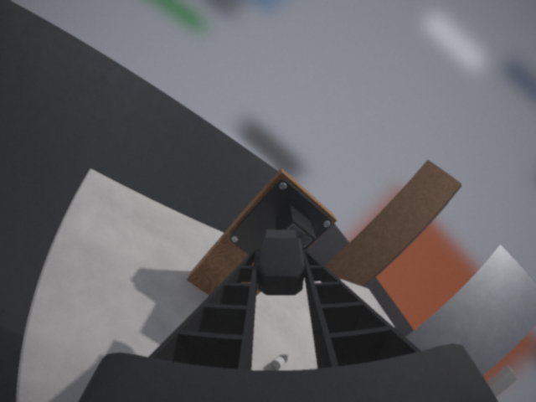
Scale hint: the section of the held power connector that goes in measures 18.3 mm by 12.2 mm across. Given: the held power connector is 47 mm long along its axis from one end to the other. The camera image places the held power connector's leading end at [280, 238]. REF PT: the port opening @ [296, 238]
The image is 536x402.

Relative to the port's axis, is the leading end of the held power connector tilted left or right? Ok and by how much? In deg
right, 2°
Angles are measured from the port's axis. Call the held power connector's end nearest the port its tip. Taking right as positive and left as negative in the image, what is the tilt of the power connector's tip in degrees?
2°
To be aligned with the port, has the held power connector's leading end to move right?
yes
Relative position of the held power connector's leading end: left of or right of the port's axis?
left
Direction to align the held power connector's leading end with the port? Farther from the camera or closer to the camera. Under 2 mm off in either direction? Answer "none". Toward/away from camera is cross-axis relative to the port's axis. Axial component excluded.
farther
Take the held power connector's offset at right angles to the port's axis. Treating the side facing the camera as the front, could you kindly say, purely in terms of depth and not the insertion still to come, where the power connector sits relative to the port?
In front of it
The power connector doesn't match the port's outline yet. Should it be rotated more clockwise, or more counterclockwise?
It should be rotated more clockwise.
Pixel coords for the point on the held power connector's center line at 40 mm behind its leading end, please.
[280, 276]
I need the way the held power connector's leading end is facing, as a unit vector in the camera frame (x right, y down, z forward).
[0.03, -0.35, 0.94]
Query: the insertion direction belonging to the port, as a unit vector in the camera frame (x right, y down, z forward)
[0.01, -0.33, 0.94]
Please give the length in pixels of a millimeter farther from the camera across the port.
1.2
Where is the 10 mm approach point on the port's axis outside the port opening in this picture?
[297, 244]
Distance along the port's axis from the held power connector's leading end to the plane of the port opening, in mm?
20.8 mm
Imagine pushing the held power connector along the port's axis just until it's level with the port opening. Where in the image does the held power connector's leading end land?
[280, 224]
